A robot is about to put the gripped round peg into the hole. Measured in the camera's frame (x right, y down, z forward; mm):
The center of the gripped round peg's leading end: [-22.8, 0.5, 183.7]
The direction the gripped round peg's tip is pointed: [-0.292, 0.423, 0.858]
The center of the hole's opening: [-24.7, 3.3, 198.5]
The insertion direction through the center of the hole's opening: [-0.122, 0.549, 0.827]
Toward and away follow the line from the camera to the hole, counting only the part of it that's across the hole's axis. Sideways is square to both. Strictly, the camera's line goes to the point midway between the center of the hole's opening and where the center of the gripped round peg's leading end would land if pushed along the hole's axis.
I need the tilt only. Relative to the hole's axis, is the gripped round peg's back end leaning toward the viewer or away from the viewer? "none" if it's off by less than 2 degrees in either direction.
Toward
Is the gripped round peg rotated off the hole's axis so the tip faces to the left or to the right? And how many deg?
Left, 10 degrees
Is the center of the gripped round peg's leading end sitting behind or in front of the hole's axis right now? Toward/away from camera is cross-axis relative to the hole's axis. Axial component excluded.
In front
